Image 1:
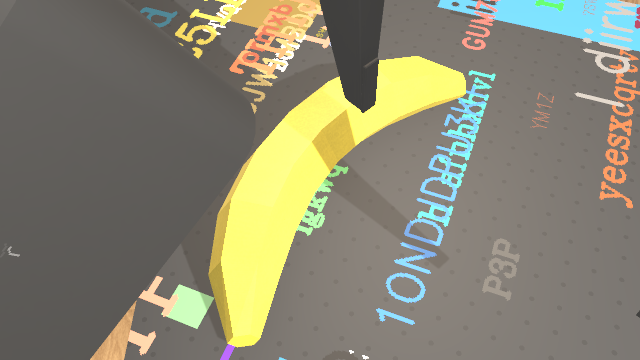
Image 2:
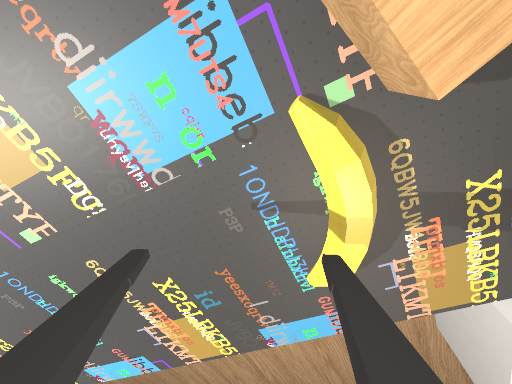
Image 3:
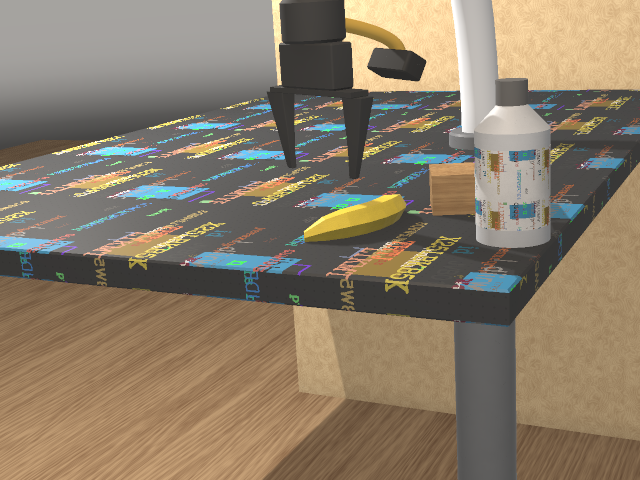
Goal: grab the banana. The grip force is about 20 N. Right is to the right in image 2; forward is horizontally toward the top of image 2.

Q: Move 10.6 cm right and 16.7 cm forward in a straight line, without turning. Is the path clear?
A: Yes
